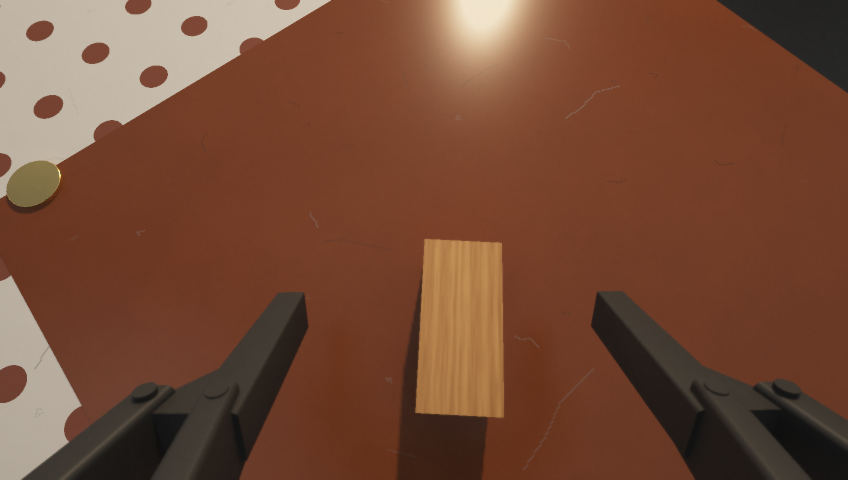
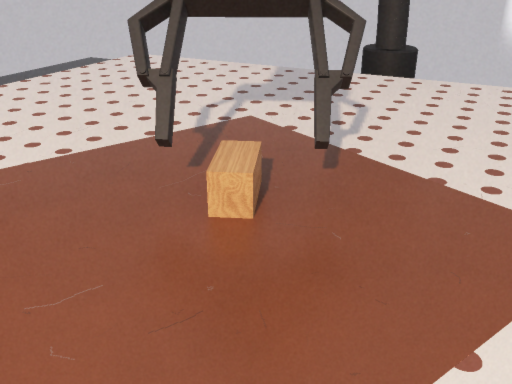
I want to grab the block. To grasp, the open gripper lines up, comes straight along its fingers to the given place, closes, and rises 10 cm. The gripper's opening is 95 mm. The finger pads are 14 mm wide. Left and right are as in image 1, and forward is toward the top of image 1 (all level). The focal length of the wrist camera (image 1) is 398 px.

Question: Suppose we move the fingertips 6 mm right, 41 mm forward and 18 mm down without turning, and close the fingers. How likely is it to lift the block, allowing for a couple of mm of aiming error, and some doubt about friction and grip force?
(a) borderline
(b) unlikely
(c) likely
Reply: a

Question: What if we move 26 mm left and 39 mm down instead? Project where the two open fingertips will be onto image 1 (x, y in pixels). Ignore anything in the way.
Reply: [270, 324] and [495, 323]

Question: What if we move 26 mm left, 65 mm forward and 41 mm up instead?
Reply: [196, 59] and [530, 59]
